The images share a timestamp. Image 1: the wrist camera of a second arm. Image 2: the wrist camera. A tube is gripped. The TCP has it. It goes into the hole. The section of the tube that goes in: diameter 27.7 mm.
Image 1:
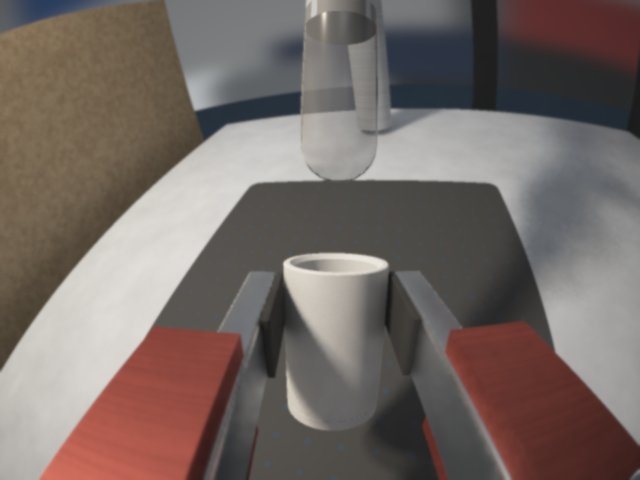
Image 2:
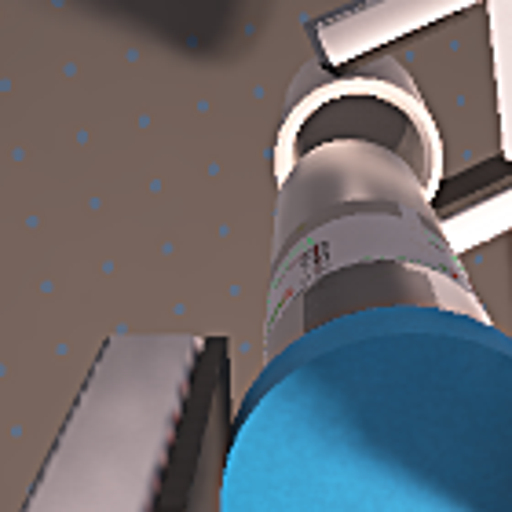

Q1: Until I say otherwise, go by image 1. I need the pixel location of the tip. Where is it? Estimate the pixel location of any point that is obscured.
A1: [337, 181]
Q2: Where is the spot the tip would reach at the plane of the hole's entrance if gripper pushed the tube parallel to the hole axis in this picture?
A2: [336, 260]
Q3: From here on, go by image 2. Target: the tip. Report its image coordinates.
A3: [347, 198]
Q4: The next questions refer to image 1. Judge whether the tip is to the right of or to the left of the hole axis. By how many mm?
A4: 0 mm
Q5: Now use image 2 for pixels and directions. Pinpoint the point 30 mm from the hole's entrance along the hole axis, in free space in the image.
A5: [362, 195]
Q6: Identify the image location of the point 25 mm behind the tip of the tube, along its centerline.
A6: [353, 230]
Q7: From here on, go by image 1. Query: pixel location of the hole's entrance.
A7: [336, 261]
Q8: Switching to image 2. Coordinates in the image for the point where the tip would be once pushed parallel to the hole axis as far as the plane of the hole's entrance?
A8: [345, 165]
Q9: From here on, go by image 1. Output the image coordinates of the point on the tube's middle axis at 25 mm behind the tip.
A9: [339, 114]
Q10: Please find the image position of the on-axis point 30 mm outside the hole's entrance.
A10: [337, 176]
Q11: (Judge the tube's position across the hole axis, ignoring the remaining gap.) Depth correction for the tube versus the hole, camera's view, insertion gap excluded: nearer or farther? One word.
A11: nearer
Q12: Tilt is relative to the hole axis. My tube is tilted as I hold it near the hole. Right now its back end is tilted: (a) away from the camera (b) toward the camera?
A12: b
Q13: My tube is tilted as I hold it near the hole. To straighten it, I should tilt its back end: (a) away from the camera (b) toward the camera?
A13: a
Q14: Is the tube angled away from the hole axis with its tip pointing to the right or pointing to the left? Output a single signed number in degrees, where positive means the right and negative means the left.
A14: -1
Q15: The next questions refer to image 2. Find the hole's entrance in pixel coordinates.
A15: [358, 161]
